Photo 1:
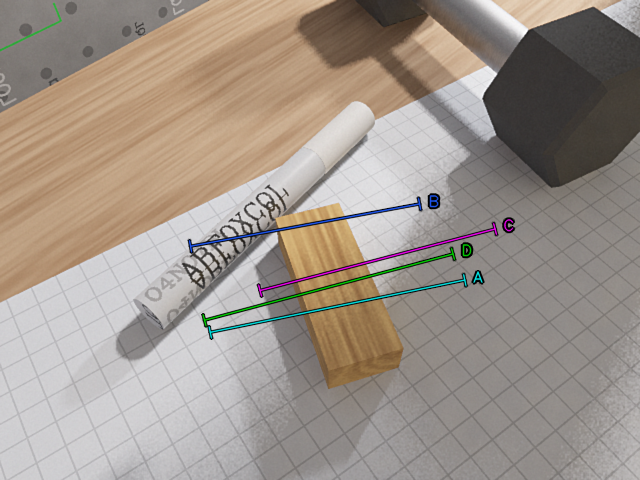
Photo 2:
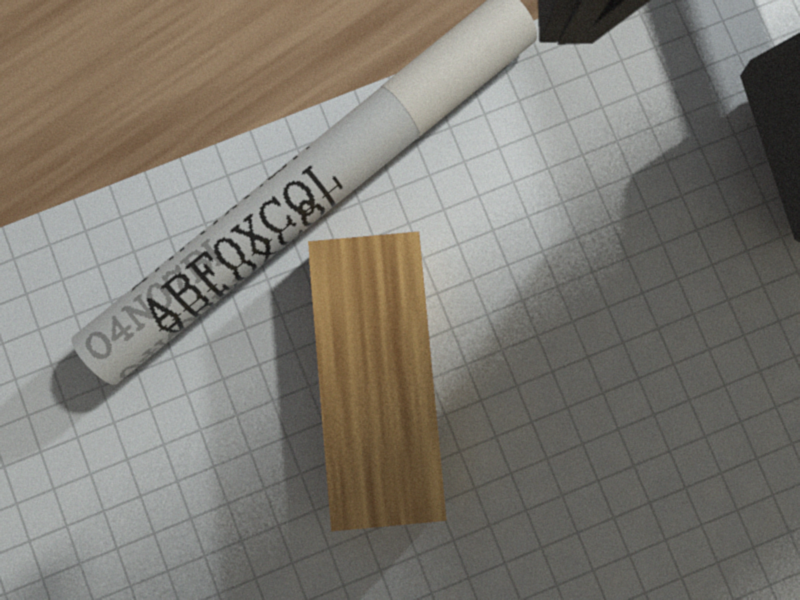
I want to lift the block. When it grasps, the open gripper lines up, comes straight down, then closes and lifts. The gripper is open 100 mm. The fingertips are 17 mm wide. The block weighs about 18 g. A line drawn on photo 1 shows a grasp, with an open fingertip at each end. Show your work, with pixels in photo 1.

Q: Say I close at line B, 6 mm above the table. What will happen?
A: Open fingertips: [190, 246] and [419, 203]
Way in: a finger hits the marker at [187, 251].
Answer: A finger hits the marker on the way in.
